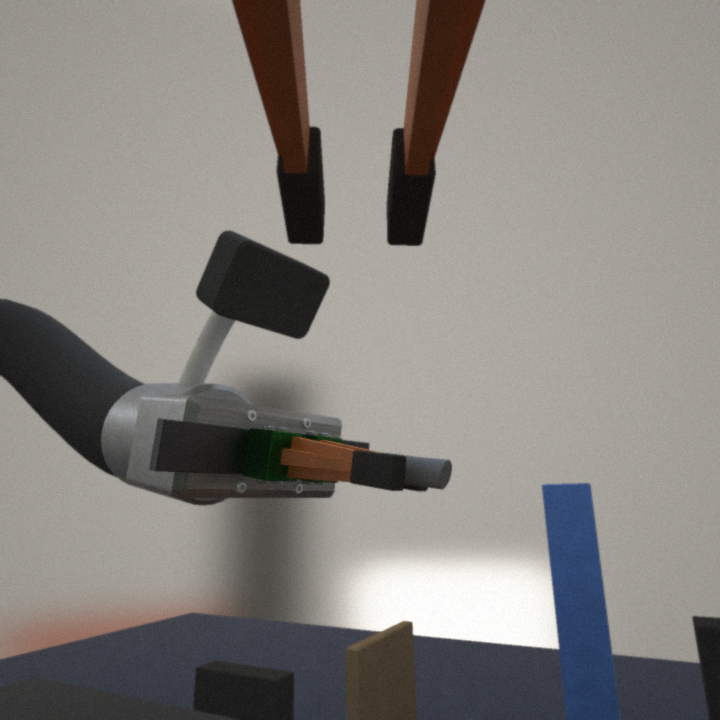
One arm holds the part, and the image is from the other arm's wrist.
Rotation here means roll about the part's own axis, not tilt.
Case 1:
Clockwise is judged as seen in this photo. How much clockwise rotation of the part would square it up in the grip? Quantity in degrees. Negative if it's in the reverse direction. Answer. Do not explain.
-25.1

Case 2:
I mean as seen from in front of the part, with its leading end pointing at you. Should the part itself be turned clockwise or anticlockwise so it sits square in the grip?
Anticlockwise
